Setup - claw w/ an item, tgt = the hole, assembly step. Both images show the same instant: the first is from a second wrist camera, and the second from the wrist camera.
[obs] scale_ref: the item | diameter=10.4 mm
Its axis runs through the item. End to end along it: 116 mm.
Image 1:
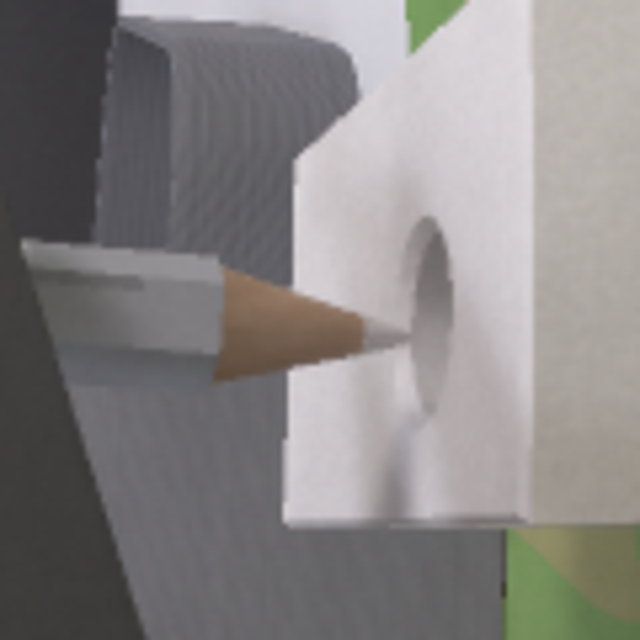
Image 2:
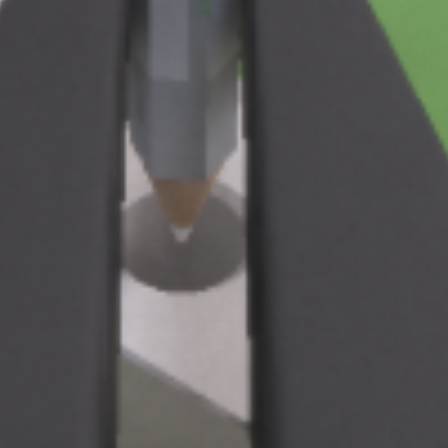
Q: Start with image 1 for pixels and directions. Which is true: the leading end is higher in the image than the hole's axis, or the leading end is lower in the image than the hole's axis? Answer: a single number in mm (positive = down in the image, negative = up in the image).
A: 1
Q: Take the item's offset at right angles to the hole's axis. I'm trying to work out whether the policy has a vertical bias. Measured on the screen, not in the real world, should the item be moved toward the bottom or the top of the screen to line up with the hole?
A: Top
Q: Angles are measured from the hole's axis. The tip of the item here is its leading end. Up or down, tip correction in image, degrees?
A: Up 2°
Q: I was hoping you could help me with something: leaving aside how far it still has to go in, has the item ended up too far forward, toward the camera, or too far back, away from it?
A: forward
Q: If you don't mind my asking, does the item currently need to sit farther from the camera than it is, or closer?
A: farther
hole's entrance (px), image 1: (421, 323)
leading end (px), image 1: (407, 338)
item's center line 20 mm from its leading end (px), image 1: (141, 320)
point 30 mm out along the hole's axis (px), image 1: (22, 305)
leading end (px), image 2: (181, 238)
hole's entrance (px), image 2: (180, 233)
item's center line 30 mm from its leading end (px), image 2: (184, 34)
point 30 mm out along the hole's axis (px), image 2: (183, 40)
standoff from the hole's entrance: 1 mm
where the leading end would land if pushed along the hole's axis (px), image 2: (181, 245)
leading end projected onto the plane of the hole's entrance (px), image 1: (424, 338)
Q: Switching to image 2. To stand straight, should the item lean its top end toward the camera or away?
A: toward
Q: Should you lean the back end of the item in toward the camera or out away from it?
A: toward
